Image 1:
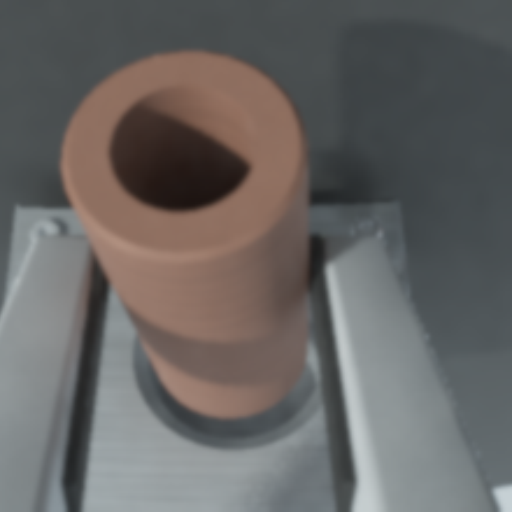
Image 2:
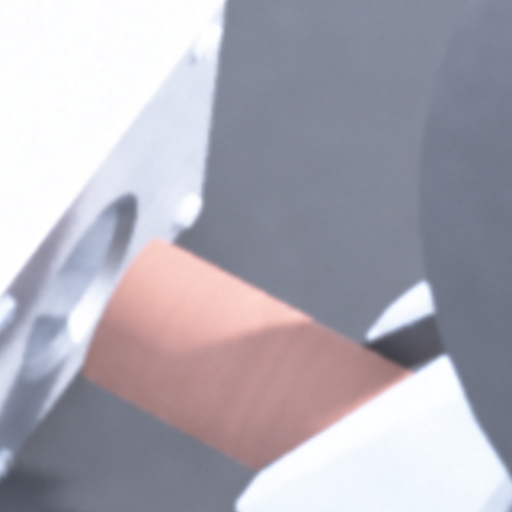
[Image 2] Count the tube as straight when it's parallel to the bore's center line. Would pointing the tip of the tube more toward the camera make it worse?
Yes
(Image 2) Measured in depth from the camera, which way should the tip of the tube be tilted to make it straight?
Away from the camera
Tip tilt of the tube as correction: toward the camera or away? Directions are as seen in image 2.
As correction, the tip should be tilted 2.5° away from the camera.
